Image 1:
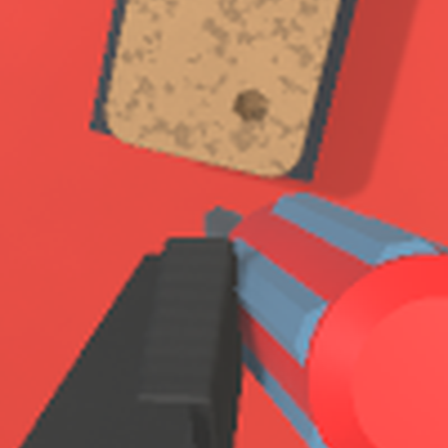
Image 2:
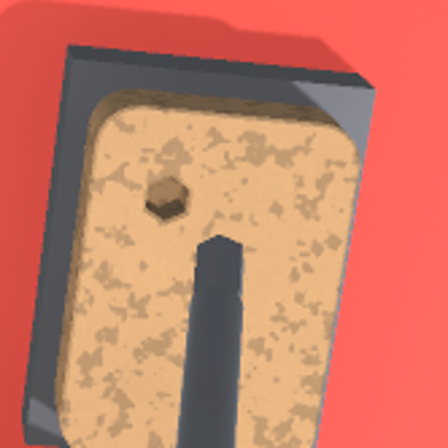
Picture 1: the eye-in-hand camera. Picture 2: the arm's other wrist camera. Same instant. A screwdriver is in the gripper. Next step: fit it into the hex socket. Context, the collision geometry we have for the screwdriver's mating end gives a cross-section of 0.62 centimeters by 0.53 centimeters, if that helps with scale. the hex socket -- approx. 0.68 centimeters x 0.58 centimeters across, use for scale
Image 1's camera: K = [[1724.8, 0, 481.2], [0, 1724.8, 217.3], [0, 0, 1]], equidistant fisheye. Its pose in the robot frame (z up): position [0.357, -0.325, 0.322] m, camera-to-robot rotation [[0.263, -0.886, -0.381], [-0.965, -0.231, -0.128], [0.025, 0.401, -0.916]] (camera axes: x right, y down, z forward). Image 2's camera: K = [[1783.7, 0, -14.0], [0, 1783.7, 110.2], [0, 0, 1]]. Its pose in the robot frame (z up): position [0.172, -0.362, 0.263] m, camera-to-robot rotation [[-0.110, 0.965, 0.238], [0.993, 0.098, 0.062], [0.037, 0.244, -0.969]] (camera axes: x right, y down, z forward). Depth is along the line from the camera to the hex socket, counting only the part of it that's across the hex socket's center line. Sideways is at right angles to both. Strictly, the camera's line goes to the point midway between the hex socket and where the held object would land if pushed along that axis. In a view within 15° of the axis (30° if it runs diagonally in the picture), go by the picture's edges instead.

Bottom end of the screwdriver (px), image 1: (219, 223)
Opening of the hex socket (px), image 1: (250, 107)
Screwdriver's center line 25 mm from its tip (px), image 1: (238, 237)
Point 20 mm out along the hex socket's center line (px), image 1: (239, 146)
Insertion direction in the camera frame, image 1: [-0.03, -0.40, 0.92]
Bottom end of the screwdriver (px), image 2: (220, 252)
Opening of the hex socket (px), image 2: (167, 199)
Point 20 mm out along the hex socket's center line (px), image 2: (188, 243)
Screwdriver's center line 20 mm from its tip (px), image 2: (211, 365)
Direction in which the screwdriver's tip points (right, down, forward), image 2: [0.16, -0.56, 0.81]
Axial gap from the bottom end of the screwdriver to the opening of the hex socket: 40.6 mm
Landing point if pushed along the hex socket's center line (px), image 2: (173, 160)
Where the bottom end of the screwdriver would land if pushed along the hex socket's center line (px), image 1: (243, 135)
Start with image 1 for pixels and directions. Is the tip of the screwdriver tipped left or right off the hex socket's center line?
Left
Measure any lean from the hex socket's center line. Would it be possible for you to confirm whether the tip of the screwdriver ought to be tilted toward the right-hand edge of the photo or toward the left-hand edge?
It ought to be tilted toward the right-hand edge.
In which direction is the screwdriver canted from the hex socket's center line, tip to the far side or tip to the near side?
Far side
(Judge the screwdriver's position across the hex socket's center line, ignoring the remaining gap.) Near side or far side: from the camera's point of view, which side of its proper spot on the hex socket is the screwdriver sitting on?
Far side
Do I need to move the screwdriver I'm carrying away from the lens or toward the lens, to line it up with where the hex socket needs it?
I need to move it toward the lens.
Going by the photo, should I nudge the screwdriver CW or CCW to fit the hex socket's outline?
Nudge it 13.4° CW.
